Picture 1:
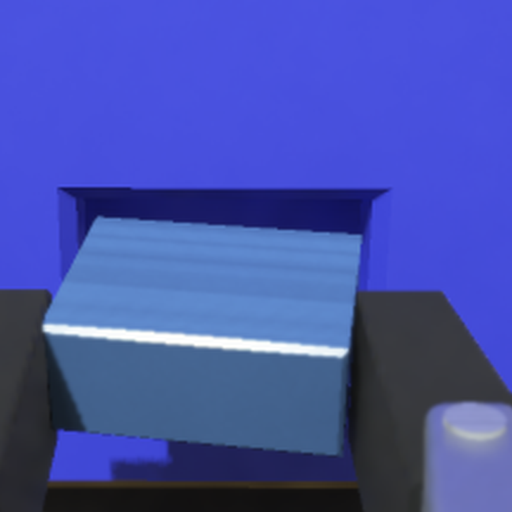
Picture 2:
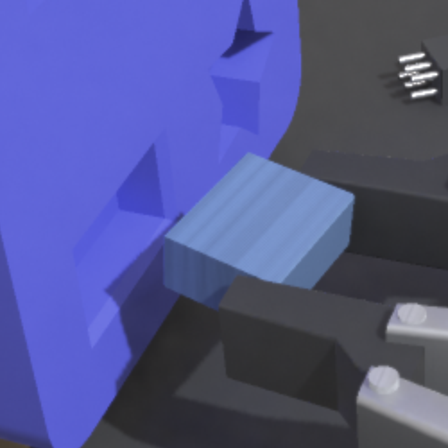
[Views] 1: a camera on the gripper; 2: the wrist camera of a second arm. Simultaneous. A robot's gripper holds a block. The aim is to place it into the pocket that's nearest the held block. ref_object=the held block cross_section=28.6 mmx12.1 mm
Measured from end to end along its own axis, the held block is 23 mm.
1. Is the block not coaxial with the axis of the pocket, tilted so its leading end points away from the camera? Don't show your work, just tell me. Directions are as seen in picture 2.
yes
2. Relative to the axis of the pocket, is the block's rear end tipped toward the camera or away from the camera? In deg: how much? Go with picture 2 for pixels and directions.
toward, 2°
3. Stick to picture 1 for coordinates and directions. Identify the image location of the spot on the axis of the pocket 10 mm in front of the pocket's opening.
(224,312)
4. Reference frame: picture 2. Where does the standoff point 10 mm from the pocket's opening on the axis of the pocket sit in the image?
(177,243)
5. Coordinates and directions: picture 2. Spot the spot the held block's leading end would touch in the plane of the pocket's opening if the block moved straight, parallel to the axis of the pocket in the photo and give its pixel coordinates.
(124,202)
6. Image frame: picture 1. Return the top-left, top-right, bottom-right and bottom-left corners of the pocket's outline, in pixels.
(74,203), (374,204), (365,352), (79,351)
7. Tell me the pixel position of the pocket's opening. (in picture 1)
(223,279)
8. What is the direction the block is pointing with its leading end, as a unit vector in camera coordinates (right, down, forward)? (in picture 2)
[-0.84, -0.37, 0.39]
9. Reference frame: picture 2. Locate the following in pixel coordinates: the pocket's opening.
(129,234)
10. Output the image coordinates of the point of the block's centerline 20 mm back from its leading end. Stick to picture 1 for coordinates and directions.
(197,375)
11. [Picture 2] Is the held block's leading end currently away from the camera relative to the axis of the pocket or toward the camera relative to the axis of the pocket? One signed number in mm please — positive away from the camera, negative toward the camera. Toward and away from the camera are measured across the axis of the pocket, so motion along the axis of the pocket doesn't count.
-4.9
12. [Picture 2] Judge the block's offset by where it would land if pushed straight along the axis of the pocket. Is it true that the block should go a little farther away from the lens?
Yes
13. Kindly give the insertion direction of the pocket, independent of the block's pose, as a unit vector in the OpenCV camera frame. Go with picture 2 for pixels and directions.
[-0.92, -0.17, 0.36]
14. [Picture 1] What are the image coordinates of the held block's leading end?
(227,273)
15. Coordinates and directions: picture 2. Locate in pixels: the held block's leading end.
(205,217)
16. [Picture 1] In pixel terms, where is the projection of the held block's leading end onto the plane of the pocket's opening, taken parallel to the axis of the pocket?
(225,221)
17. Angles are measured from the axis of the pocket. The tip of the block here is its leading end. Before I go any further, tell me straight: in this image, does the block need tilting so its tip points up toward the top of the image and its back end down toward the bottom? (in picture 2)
No
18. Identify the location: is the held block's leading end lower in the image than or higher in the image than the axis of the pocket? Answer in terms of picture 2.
higher
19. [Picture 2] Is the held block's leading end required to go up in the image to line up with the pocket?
no
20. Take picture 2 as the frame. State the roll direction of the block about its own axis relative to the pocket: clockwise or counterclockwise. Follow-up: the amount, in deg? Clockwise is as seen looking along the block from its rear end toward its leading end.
0°
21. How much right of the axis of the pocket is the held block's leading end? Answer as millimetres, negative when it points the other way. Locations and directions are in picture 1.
0.5
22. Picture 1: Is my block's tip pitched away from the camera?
No.
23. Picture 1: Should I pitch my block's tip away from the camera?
Yes.
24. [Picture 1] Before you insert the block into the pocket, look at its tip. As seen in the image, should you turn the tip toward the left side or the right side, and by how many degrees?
The left side, 10 degrees
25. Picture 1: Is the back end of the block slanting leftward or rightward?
It slants leftward.
